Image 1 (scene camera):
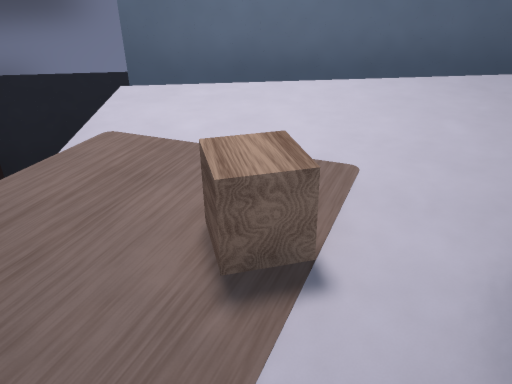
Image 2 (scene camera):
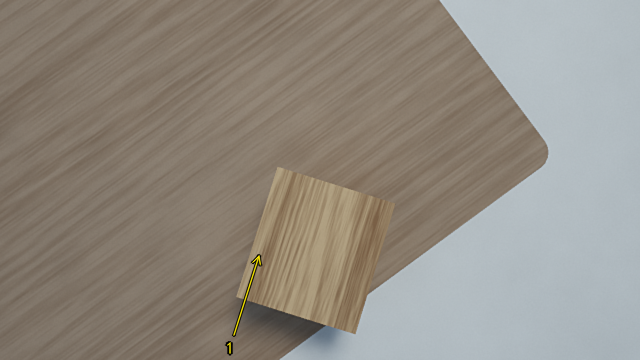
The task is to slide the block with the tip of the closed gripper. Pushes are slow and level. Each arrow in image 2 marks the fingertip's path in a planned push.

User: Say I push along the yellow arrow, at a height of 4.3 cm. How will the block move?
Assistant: It slides, and turns clockwise by about 30° (seen from above).
